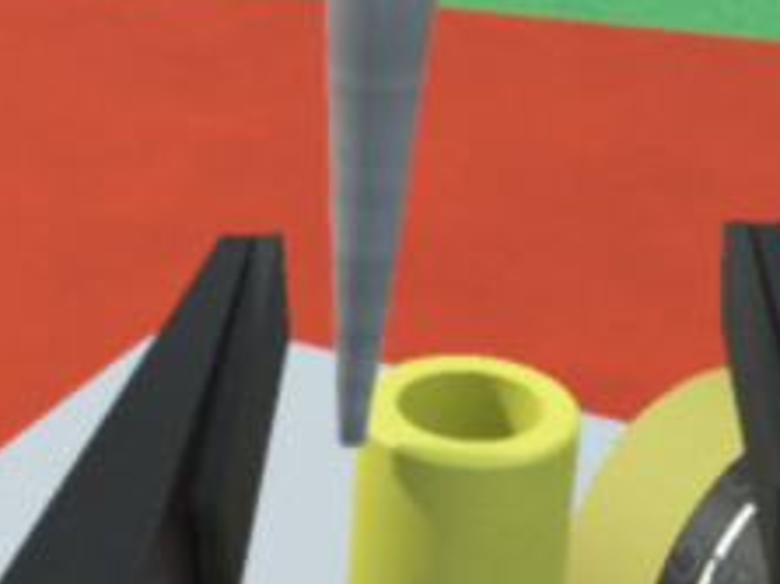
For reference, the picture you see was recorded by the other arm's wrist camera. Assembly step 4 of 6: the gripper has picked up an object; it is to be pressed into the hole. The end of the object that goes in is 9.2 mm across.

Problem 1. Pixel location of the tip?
(352, 441)

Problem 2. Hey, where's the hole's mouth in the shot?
(470, 405)

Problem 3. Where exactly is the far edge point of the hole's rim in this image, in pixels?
(470, 370)

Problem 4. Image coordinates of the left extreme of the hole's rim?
(395, 400)

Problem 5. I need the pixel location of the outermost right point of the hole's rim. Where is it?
(545, 409)

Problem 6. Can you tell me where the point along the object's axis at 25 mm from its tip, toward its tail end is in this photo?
(377, 55)

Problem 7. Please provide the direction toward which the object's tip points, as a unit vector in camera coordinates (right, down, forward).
[-0.08, 0.97, 0.24]

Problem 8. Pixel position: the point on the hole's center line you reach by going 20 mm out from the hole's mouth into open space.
(493, 118)

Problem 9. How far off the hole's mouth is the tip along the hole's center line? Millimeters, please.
0 mm

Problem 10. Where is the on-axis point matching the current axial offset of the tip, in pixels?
(470, 402)

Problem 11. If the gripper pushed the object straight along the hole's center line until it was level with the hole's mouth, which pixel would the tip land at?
(351, 444)

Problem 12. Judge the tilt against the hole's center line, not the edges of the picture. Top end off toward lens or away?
away

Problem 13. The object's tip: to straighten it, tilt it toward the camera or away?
Away, by 3°.

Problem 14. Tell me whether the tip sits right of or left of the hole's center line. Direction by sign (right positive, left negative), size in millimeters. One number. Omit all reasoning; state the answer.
-7

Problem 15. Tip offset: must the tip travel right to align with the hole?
yes

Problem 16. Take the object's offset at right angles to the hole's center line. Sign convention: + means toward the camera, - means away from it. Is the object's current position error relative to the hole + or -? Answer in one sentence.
The error is +.

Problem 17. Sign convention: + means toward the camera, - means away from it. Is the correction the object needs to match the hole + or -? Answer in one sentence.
The correction is -.

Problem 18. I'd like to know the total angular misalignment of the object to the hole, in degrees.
3 degrees
